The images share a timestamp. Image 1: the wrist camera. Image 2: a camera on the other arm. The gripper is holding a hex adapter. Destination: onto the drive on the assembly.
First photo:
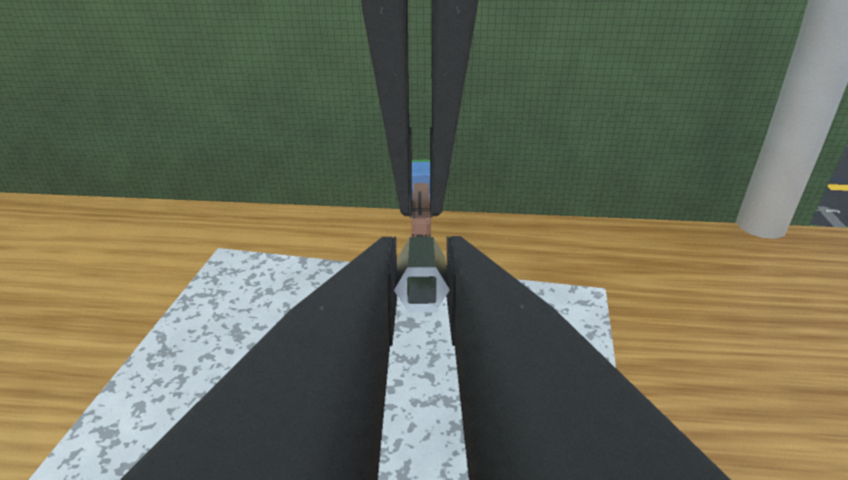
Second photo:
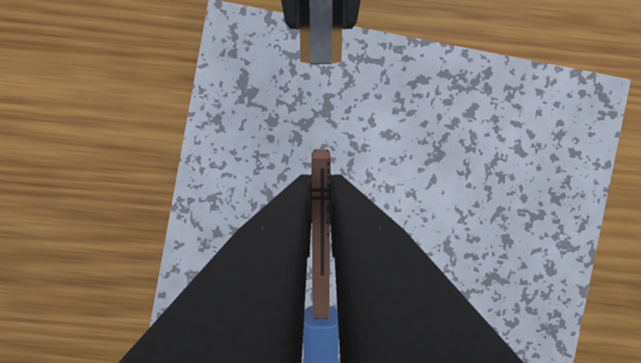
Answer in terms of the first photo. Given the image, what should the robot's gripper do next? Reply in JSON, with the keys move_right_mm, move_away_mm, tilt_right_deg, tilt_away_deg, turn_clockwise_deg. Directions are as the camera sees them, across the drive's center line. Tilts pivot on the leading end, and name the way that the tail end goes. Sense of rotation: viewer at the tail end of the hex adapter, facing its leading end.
{"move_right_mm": 0.0, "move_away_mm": 0.0, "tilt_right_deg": 0, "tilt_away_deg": 0, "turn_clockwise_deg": 0}
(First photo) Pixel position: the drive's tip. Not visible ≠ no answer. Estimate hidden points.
(421, 228)
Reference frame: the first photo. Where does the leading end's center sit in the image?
(421, 256)
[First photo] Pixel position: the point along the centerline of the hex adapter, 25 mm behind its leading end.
(421, 289)
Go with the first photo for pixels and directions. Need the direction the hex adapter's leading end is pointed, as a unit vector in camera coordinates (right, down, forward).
[-0.01, -0.28, 0.96]
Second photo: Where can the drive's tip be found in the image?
(320, 151)
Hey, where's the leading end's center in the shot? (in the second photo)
(320, 62)
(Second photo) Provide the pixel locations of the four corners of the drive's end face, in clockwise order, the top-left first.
(313, 149), (328, 149), (328, 153), (313, 153)
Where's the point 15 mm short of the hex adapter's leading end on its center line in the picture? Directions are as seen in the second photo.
(320, 10)
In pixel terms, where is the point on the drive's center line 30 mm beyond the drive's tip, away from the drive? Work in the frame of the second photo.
(320, 57)
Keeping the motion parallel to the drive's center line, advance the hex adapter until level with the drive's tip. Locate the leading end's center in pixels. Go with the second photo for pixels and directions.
(320, 151)
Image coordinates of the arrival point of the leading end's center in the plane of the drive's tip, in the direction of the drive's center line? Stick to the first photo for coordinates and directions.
(421, 228)
